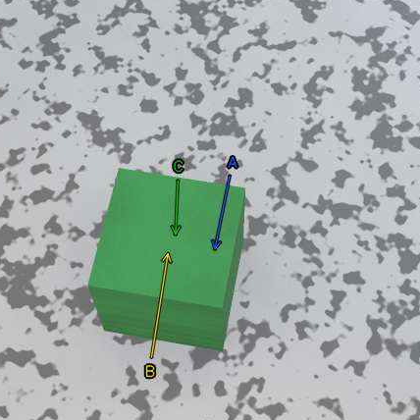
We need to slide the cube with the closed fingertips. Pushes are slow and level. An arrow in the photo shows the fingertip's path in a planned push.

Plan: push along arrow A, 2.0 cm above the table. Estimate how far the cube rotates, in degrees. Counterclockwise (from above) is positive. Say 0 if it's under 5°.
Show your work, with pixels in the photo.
The push goes from (229, 175) to (214, 249).
In the photo, it goes mostly down.
The center of mass is at (172, 262).
The push's line passes right of the center of mass.
Pushing down, right of the center of mass, turns it clockwise.
Answer: -30
